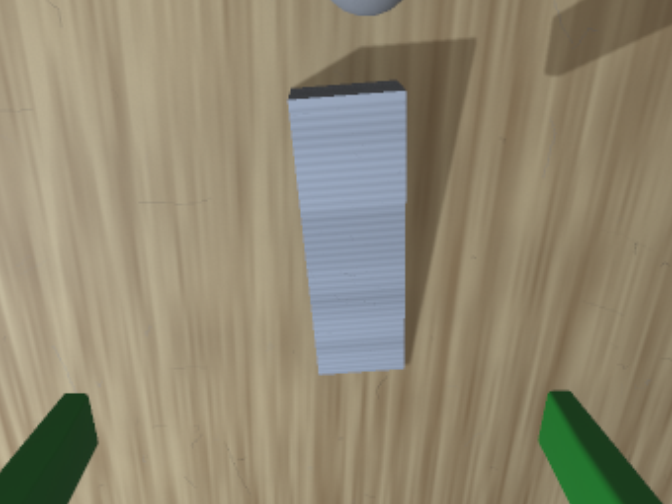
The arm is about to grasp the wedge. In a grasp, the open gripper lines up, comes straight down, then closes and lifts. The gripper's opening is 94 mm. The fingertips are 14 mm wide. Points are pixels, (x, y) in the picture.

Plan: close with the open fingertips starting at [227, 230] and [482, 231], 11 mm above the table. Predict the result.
It's held firmly, and lifts cleanly.
